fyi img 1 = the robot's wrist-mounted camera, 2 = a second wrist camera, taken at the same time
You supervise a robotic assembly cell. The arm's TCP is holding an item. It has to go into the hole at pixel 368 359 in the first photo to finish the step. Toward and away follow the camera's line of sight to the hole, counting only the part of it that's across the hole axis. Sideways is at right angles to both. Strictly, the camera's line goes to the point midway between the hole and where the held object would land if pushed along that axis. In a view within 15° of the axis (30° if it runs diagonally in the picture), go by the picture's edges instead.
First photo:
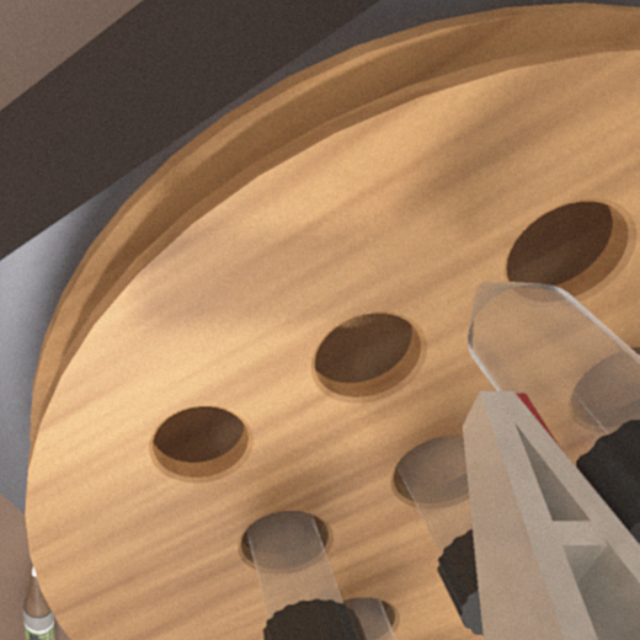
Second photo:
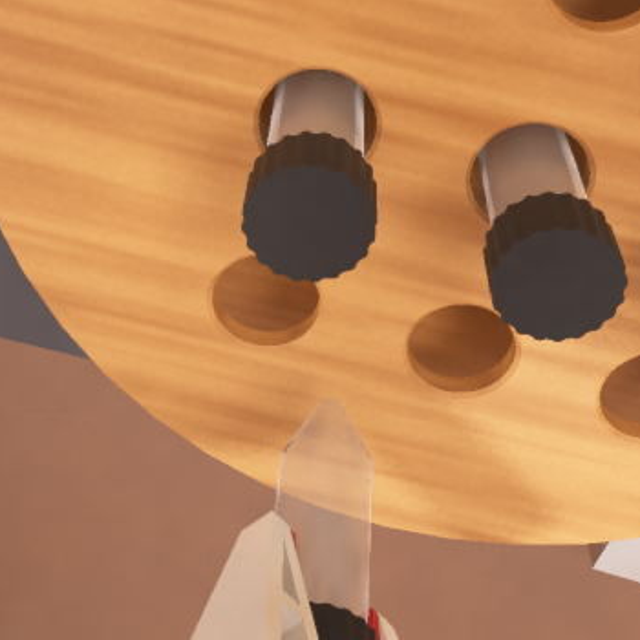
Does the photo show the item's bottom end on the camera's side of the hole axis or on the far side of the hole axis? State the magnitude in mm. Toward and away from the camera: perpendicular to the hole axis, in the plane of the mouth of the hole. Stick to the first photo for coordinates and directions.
Camera's side, 7 mm
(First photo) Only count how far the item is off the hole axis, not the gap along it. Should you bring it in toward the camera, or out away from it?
Out away from it
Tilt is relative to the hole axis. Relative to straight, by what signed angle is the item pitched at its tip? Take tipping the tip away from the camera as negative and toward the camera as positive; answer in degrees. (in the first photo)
-7°
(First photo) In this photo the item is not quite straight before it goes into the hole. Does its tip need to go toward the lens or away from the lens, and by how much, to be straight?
Toward the lens, 7°
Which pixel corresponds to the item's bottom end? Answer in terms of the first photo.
[486, 291]
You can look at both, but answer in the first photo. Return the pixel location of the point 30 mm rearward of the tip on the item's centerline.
[611, 426]
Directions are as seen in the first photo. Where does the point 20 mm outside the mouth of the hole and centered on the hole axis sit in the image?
[418, 450]
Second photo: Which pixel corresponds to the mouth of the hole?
[461, 352]
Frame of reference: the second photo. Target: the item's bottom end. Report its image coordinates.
[330, 405]
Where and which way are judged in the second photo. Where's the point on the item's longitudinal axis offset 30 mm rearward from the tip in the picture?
[317, 583]
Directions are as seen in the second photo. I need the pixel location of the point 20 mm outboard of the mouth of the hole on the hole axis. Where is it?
[472, 443]
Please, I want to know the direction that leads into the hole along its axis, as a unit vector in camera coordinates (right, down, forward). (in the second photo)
[0.09, -0.48, 0.87]
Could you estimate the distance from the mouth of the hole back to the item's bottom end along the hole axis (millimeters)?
8 mm
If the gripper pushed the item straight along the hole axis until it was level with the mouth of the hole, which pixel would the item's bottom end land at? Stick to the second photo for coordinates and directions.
[332, 368]
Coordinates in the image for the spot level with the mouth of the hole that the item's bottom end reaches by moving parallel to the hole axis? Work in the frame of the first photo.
[459, 259]
